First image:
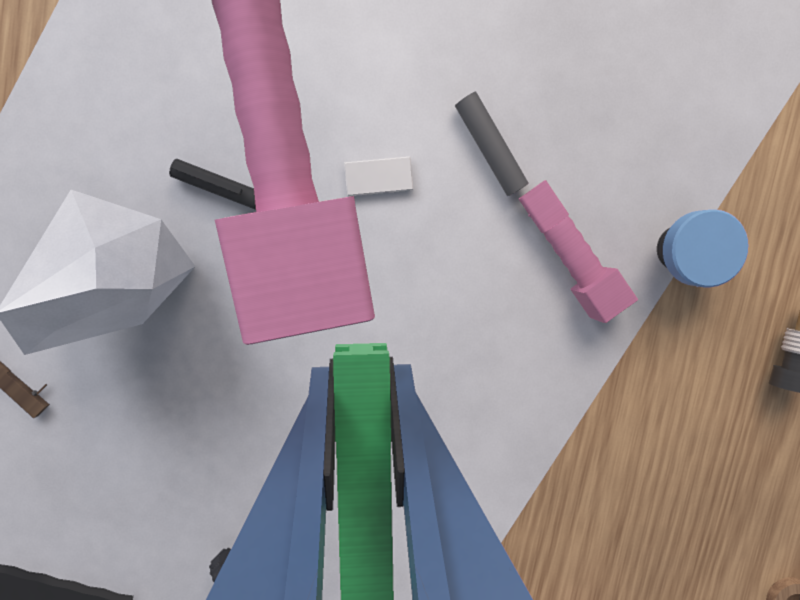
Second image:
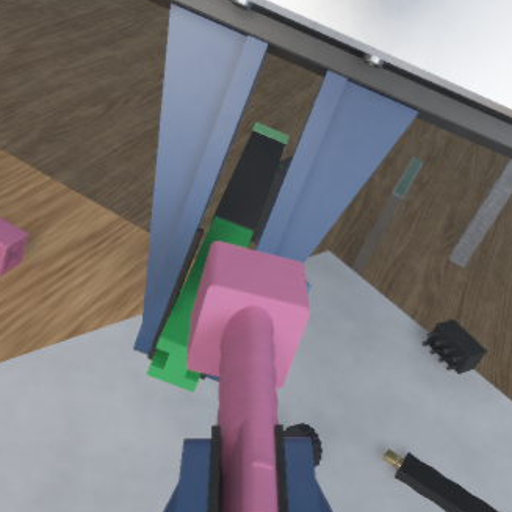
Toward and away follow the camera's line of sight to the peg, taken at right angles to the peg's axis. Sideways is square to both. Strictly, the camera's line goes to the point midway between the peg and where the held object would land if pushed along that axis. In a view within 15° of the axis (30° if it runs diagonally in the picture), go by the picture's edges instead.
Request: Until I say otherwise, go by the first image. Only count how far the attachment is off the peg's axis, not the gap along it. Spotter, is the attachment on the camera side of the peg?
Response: Yes

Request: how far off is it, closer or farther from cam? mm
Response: closer, 36.5 mm

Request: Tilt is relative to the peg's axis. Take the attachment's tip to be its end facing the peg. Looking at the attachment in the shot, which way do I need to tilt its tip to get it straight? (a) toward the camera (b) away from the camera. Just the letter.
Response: a

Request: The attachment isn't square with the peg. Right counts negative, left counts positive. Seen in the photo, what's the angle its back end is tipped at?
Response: 9°

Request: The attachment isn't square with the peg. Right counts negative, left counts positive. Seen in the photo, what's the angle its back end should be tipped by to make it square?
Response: -9°

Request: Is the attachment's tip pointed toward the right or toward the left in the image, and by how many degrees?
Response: Toward the right, 9°

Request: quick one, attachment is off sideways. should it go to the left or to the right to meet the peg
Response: to the right
